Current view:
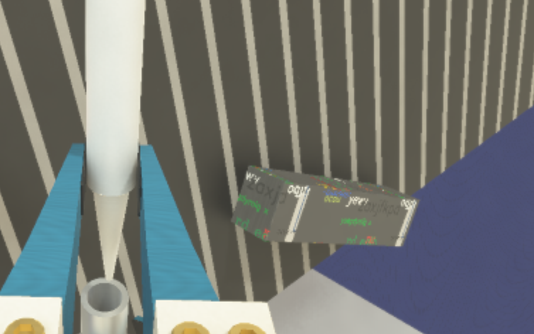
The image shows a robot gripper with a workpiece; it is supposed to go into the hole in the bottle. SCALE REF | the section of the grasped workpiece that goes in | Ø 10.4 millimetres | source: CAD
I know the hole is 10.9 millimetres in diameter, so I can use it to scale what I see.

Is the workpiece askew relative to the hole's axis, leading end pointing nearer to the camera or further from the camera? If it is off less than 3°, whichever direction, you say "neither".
Nearer
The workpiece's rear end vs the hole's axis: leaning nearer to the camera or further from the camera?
Further
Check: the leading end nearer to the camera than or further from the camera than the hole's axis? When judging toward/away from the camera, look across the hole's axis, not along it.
Further
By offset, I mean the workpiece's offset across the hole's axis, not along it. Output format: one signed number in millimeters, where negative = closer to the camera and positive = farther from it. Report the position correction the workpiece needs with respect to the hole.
-1.0
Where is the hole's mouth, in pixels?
(104, 297)
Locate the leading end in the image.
(109, 278)
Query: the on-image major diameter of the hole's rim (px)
35
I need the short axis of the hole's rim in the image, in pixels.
29
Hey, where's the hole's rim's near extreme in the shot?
(104, 311)
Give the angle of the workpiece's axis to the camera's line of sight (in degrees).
44
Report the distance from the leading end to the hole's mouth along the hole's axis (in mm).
7.6
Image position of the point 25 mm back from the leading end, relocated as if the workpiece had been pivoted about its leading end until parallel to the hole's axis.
(110, 218)
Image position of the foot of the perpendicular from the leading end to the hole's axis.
(104, 280)
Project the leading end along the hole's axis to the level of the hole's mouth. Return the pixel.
(108, 294)
